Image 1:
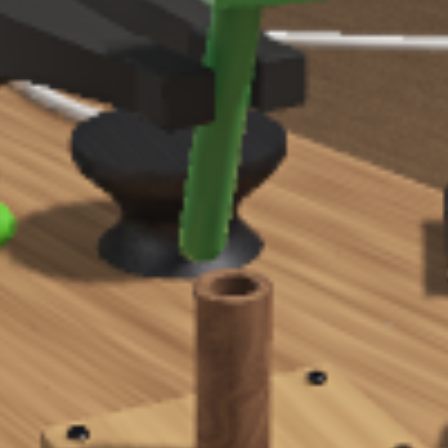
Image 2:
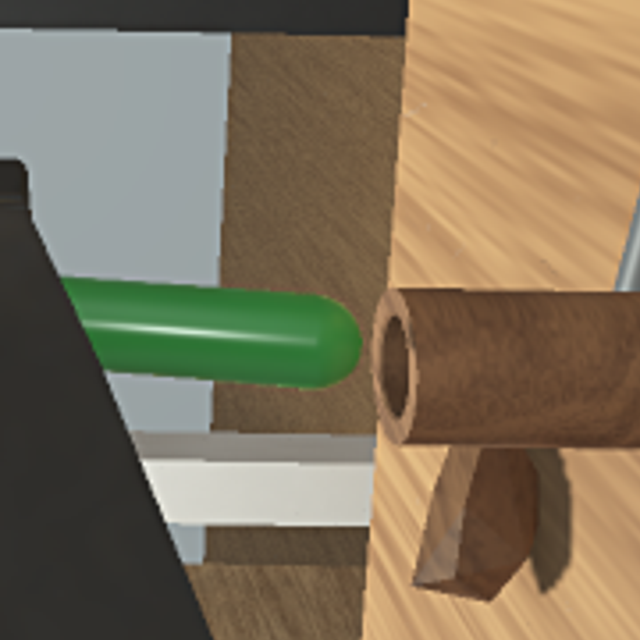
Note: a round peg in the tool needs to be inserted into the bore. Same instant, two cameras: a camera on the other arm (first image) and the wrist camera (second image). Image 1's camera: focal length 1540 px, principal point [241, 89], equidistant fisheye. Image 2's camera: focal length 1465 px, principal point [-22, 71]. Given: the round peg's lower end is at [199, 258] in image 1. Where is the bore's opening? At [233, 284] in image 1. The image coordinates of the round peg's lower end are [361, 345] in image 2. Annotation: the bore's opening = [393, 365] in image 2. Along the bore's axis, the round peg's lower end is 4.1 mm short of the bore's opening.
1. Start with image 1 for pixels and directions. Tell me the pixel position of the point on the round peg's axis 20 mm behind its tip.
[215, 153]

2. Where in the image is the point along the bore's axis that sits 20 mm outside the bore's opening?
[232, 171]

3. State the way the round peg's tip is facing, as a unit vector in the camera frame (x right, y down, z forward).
[-0.14, 0.89, 0.44]

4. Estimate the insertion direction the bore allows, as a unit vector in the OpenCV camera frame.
[0.00, 0.95, 0.30]

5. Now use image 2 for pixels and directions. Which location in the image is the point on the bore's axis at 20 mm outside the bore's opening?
[155, 361]

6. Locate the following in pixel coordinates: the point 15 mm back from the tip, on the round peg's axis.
[174, 330]

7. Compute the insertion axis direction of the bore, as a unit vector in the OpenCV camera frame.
[1.00, 0.02, 0.01]

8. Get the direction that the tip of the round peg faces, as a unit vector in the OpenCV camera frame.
[0.98, 0.04, -0.20]

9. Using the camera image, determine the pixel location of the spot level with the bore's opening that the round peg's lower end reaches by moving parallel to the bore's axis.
[412, 346]

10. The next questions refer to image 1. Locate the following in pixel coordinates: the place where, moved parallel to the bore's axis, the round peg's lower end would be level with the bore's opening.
[199, 281]

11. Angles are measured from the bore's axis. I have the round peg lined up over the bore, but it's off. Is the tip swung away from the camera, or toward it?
Away from the camera.

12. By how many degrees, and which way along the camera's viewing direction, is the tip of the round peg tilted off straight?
9° away from the camera

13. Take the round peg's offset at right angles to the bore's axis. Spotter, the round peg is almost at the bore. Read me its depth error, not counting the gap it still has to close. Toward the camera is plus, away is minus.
-1.4 mm

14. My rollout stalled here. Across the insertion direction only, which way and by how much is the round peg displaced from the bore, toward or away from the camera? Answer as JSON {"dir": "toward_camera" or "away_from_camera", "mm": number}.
{"dir": "away_from_camera", "mm": 1.4}

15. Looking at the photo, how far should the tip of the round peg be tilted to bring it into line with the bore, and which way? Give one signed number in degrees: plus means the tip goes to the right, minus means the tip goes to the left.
8°

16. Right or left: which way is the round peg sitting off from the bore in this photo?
left

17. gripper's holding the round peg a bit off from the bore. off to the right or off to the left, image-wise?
to the left
